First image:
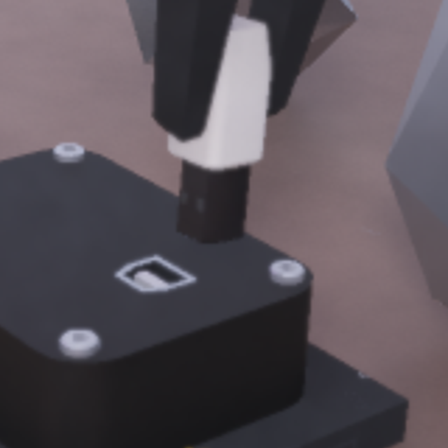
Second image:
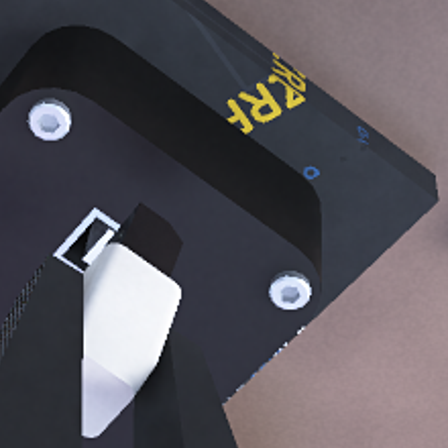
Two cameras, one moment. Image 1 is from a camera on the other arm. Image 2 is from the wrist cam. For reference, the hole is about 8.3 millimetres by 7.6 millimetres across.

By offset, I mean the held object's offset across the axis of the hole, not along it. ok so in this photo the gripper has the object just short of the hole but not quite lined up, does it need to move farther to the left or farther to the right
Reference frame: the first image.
farther to the left
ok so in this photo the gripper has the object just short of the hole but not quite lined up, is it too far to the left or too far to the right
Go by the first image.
too far to the right
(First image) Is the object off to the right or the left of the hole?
It's off to the right.
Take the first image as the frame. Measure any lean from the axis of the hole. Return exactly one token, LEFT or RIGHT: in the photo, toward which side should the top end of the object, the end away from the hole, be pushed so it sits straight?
LEFT
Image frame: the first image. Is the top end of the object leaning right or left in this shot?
Right.
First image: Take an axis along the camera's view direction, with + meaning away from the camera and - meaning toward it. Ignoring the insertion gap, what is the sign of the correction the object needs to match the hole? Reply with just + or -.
+
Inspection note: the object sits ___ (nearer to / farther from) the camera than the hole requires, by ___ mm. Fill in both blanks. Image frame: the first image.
Nearer to, 10 mm
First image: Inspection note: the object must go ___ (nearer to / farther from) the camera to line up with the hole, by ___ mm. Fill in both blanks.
Farther from, 10 mm
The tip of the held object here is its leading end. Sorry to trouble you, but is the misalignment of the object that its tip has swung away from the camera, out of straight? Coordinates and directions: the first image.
No
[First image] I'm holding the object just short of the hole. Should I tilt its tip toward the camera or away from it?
Away from the camera.
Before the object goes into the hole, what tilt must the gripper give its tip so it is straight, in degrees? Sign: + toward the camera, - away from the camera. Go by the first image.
-5°
